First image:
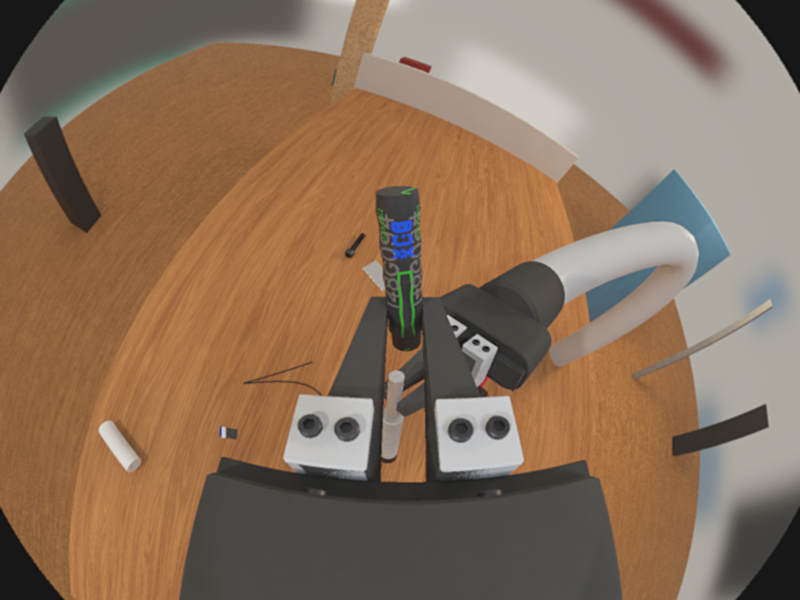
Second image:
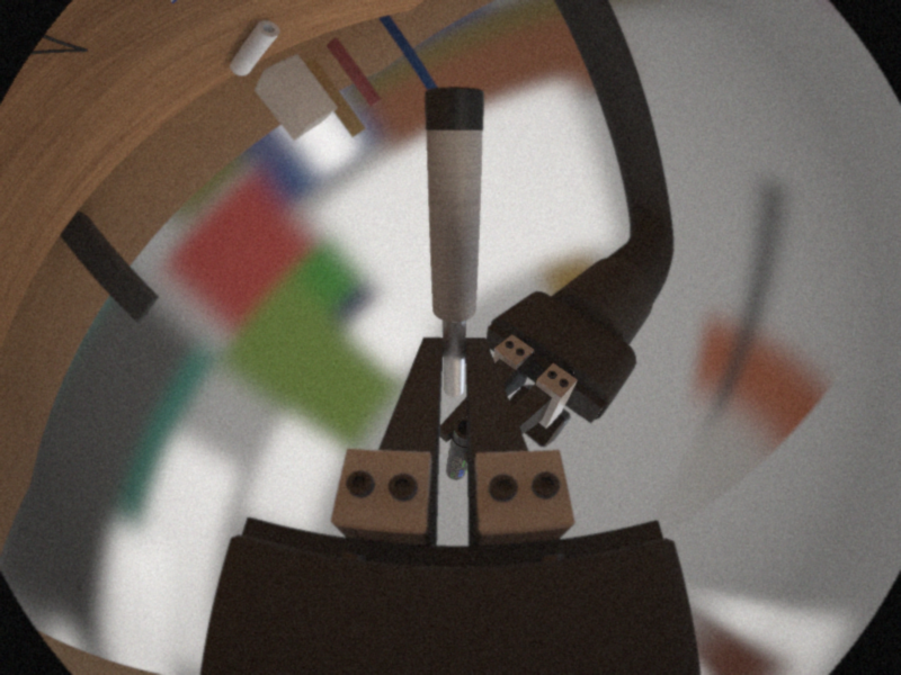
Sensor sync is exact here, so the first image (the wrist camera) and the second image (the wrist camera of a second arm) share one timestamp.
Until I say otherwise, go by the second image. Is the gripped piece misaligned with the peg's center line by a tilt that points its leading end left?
No

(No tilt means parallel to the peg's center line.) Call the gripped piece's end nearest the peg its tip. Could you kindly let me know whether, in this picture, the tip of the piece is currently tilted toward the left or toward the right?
The tip is tilted toward the right.

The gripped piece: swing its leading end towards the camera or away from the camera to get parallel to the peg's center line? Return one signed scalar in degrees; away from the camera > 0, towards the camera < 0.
7

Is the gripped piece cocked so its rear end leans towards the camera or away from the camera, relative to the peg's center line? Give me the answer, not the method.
Away

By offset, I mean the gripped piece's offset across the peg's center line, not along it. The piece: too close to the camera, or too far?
Too far

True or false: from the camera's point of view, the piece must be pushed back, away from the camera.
False
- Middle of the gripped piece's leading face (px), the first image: [406, 341]
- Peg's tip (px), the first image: [396, 376]
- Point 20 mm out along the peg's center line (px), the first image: [399, 349]
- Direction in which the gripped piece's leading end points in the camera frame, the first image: [0.06, 0.81, 0.59]
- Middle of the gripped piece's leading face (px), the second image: [466, 427]
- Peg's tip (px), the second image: [453, 389]
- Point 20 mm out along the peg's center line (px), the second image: [453, 418]
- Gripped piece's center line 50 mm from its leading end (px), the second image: [457, 464]
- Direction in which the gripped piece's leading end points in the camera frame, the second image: [0.07, -0.70, -0.72]
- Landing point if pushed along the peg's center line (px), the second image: [469, 383]
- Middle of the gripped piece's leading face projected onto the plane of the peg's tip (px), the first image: [400, 387]
